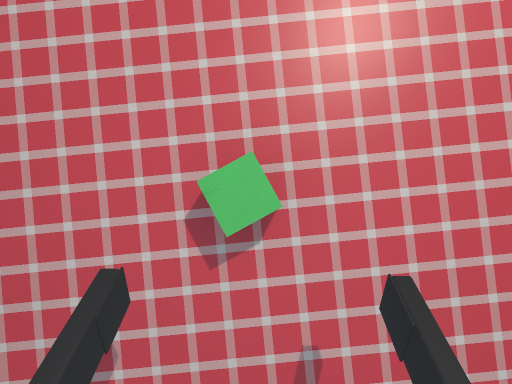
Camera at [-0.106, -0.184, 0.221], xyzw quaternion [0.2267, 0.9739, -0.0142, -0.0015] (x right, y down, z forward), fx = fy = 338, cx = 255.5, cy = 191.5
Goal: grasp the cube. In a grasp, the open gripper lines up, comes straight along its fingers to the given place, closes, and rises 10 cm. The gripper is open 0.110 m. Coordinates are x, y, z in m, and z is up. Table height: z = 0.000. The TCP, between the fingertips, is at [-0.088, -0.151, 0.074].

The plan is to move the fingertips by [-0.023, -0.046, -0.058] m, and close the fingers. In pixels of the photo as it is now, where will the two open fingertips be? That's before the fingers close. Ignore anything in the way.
[165, 175] and [347, 179]

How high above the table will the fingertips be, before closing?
0.017 m

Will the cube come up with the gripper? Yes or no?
Yes

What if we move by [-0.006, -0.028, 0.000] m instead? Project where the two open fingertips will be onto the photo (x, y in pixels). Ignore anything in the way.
[111, 221] and [366, 227]

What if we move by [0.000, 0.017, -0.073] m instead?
[181, 280] and [352, 284]
